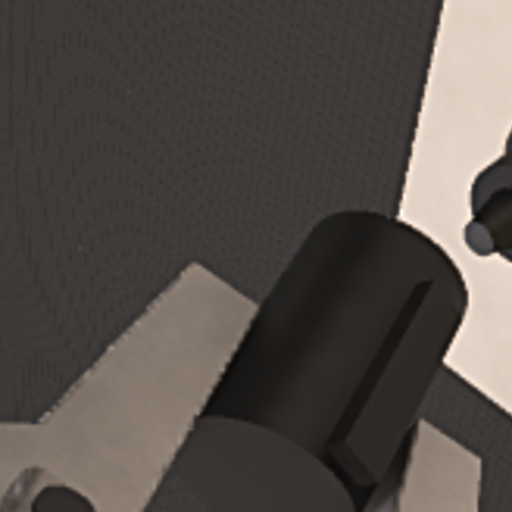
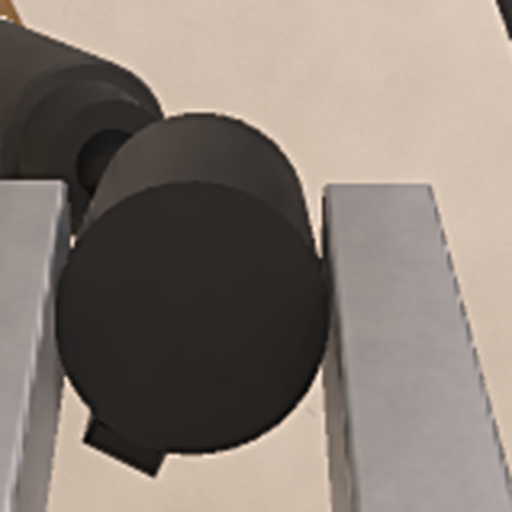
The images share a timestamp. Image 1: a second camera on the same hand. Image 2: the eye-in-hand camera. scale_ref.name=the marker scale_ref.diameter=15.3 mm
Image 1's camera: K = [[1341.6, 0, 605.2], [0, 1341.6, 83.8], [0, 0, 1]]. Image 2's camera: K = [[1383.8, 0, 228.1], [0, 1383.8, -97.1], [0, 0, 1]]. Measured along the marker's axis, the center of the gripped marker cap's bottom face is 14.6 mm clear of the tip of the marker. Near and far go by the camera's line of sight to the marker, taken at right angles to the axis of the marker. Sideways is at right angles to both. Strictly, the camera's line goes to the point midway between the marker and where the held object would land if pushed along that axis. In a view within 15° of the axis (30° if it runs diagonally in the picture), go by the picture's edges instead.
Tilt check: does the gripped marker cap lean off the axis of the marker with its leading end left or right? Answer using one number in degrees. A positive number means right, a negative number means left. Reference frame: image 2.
+21
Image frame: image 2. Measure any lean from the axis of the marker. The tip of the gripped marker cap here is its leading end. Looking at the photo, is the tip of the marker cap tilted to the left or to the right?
To the right.
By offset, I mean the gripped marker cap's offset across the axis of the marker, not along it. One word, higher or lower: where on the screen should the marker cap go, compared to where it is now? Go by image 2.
higher
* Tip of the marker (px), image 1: (477, 239)
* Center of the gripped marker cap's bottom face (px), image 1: (387, 274)
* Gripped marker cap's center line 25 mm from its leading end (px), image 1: (281, 453)
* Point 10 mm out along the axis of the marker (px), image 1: (422, 276)
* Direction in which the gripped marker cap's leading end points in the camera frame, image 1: [0.29, -0.59, 0.75]
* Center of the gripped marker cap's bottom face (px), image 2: (200, 218)
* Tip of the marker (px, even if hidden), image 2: (130, 177)
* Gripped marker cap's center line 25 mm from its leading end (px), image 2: (193, 301)
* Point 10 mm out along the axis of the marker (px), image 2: (161, 197)
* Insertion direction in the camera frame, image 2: [-0.36, -0.01, 0.93]
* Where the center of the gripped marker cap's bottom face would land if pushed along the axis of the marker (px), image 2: (151, 186)
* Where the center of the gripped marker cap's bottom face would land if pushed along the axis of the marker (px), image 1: (471, 220)
